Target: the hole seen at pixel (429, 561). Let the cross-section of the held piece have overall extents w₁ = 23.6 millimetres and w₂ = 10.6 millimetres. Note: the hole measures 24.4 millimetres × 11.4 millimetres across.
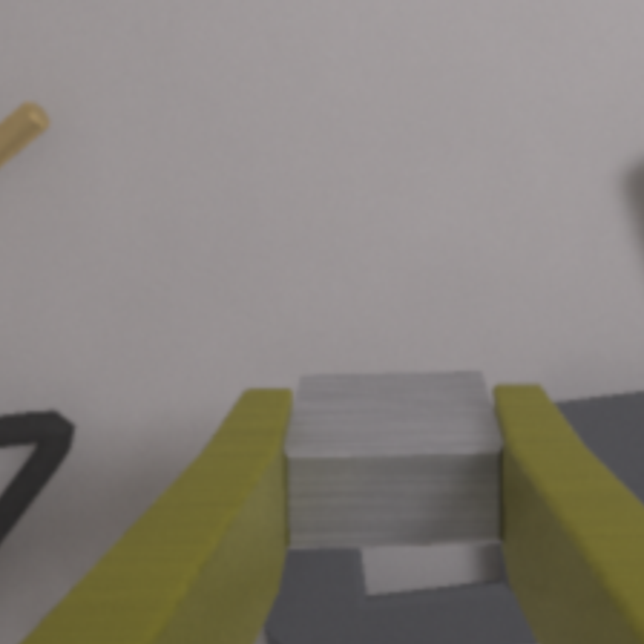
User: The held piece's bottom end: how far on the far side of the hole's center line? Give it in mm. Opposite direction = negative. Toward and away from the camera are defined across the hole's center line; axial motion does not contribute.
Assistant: -41.1

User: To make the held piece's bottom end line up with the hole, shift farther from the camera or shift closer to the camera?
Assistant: farther

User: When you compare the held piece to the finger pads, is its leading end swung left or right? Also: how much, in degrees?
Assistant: 0 degrees

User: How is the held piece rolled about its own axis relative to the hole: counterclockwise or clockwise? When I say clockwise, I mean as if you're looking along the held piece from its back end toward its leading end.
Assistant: clockwise

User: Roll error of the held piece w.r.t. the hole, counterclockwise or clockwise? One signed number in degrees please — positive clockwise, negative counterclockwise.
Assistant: +8

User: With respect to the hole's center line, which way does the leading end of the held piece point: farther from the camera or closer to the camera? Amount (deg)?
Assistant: closer, 2 degrees

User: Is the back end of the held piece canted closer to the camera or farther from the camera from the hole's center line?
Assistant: farther

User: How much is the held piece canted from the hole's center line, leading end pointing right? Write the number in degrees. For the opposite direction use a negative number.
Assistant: -5

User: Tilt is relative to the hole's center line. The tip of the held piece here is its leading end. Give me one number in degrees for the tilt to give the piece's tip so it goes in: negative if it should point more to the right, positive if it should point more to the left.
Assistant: -5°

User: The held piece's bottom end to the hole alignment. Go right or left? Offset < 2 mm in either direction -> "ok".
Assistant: right

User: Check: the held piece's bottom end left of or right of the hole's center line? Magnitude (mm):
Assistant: left, 8.4 mm
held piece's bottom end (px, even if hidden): [391, 412]
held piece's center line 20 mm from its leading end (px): [393, 479]
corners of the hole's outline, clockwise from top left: [357, 536], [493, 519], [502, 586], [365, 602]
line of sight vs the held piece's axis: 20 degrees
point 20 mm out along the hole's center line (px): [425, 621]
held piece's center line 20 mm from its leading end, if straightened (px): [378, 470]
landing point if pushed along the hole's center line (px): [412, 319]
